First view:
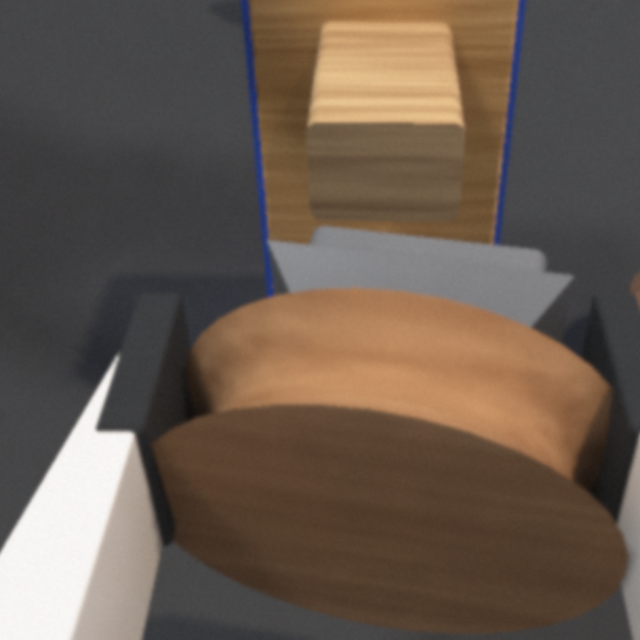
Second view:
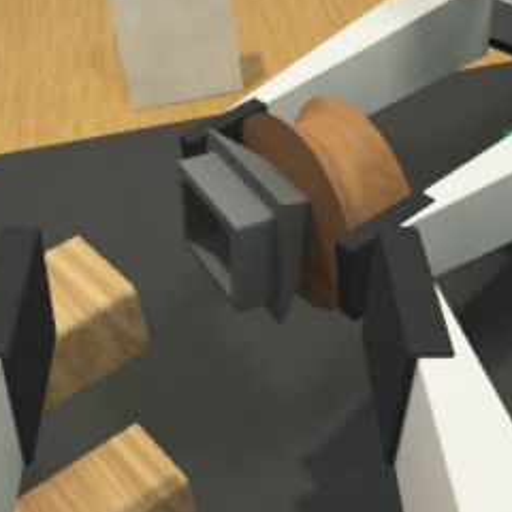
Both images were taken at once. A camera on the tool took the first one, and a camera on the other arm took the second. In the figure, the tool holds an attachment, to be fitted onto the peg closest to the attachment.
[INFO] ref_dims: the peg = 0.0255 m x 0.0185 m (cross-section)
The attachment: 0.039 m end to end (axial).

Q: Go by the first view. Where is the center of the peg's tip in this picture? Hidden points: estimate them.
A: [385, 173]
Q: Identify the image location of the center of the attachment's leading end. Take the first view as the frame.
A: [426, 303]
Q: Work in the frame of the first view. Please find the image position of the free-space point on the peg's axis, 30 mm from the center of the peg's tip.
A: [384, 282]
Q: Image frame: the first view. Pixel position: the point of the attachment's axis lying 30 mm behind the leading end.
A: [389, 469]
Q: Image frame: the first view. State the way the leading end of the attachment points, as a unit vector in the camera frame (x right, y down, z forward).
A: [0.18, -0.72, 0.67]
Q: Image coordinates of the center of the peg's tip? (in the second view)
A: [113, 291]
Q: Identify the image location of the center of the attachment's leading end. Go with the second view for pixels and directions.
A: [206, 236]
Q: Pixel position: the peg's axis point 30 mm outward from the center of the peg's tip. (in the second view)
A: [224, 228]
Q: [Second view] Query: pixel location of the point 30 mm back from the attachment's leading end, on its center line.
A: [317, 202]
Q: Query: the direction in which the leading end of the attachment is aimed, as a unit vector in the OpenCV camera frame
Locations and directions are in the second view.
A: [-0.91, 0.30, -0.30]
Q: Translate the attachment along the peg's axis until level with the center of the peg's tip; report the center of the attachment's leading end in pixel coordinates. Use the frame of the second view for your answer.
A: [104, 294]
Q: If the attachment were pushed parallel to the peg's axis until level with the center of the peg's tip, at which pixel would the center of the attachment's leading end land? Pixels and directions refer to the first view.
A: [421, 199]
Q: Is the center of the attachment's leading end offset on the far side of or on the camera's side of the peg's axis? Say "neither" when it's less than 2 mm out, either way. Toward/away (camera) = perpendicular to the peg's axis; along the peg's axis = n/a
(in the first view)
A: far side
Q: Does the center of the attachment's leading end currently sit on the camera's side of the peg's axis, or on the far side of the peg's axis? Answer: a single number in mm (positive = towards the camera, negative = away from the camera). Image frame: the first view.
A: -5
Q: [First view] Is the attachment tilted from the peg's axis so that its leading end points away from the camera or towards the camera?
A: towards
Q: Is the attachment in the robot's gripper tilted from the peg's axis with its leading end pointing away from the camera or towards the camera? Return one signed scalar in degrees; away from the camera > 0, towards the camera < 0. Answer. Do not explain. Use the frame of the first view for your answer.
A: -6
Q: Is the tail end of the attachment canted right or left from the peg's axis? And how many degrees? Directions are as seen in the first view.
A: left, 11°
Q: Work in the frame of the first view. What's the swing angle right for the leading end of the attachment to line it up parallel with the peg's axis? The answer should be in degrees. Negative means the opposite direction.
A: -11
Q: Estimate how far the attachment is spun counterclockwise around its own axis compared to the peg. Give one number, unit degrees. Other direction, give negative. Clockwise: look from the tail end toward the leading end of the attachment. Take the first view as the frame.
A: +1
